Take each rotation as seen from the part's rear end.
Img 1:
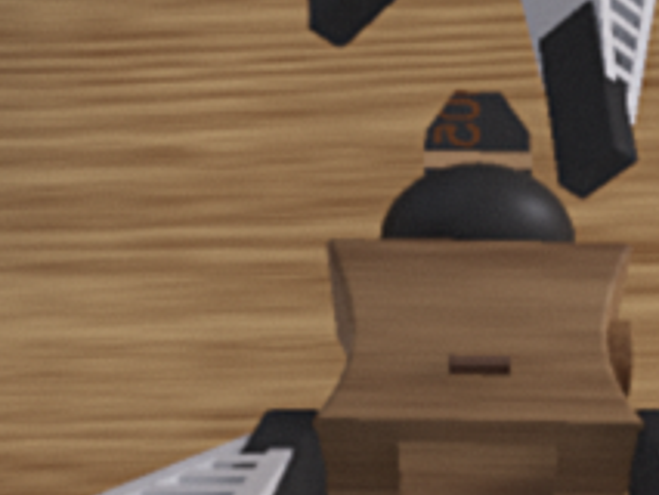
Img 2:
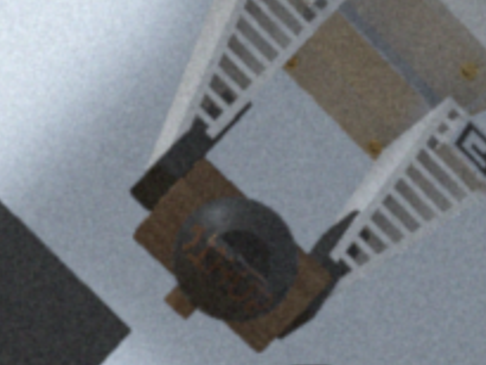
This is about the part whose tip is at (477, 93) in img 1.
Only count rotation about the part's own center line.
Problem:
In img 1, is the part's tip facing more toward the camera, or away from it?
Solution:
away
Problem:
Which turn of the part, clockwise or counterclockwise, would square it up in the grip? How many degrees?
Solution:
counterclockwise, 1°
